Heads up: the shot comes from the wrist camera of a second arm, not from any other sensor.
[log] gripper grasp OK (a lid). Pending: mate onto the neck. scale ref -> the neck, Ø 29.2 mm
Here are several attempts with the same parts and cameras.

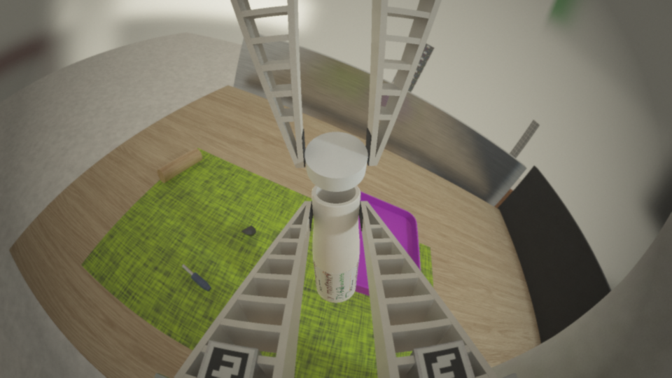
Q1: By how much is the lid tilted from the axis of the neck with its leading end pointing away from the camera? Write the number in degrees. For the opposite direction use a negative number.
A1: +21
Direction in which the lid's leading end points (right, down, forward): [-0.01, 0.56, 0.83]

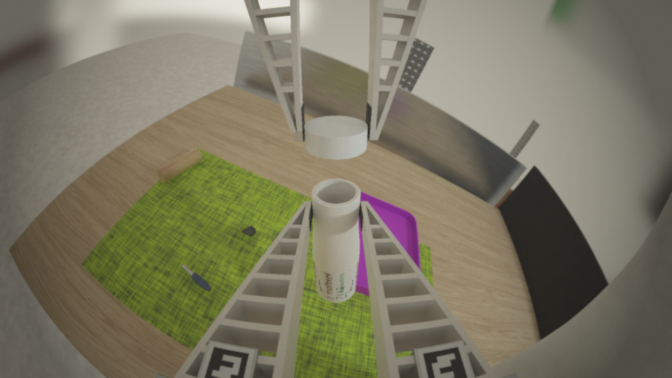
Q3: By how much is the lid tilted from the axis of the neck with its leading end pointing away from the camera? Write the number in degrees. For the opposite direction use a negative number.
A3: 0
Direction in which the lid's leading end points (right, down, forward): [0.00, 0.82, 0.57]

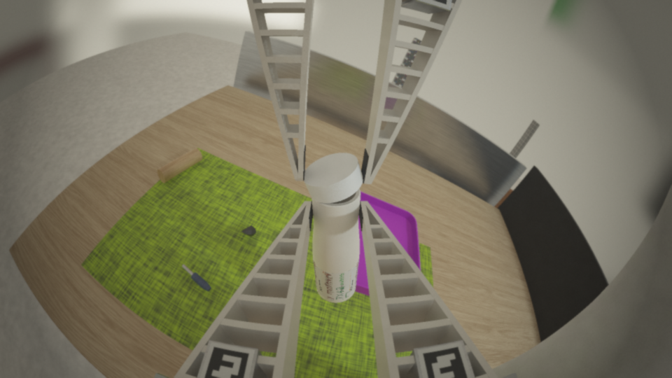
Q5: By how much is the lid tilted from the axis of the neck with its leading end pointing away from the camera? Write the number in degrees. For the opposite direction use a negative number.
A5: +1
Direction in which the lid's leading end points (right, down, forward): [0.29, 0.77, 0.57]

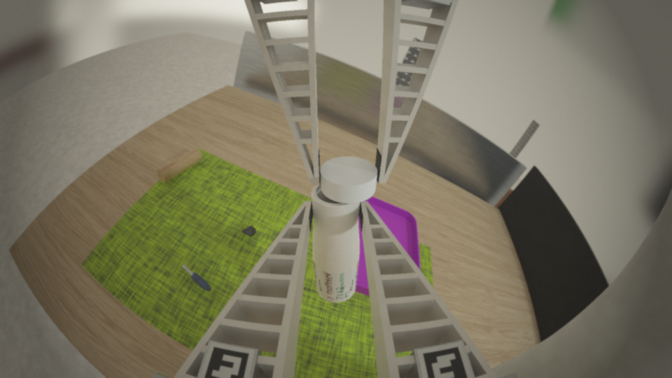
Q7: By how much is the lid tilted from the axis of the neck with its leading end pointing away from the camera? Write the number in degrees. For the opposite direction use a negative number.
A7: 0
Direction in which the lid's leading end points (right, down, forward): [0.00, 0.82, 0.57]

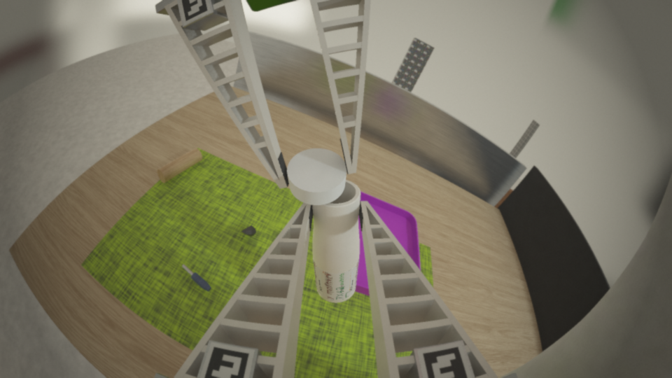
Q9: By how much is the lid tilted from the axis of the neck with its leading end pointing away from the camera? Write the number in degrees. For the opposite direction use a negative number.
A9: +17
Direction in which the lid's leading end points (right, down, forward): [-0.05, 0.61, 0.79]

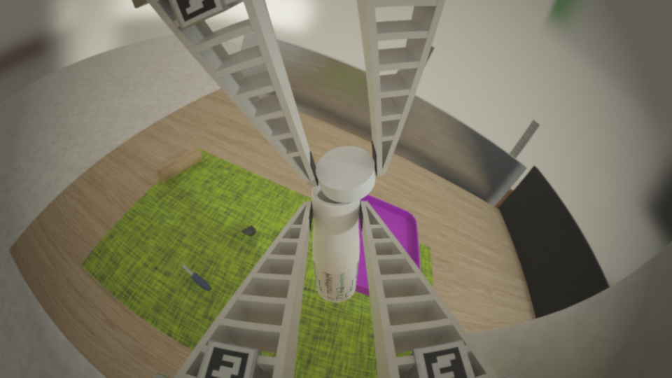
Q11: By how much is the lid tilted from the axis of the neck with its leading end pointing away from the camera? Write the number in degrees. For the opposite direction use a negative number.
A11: +18
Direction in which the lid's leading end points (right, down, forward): [0.16, 0.60, 0.78]

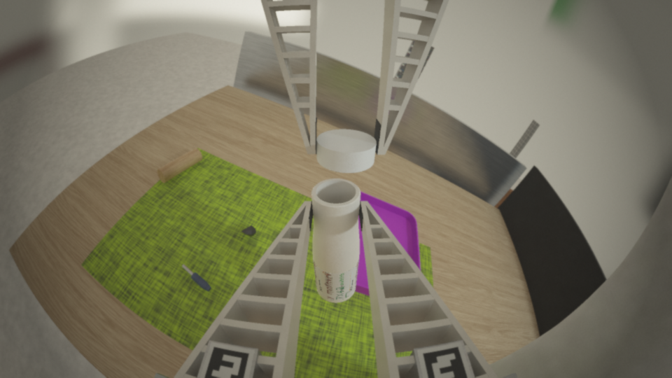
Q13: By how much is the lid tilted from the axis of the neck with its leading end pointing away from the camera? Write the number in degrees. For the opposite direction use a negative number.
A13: 0
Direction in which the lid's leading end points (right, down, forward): [-0.03, 0.82, 0.57]

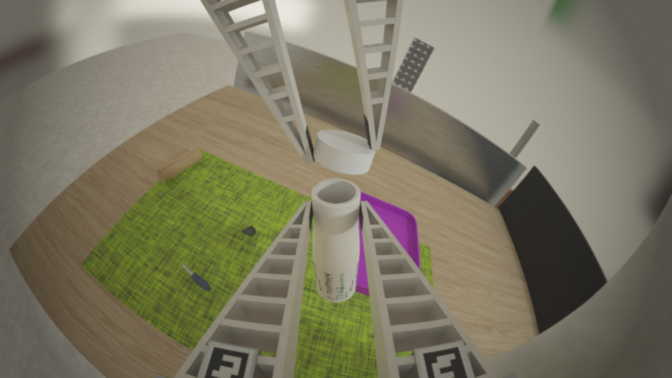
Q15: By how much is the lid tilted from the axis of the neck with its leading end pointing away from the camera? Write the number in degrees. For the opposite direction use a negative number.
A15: -4
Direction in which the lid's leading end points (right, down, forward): [-0.24, 0.83, 0.50]
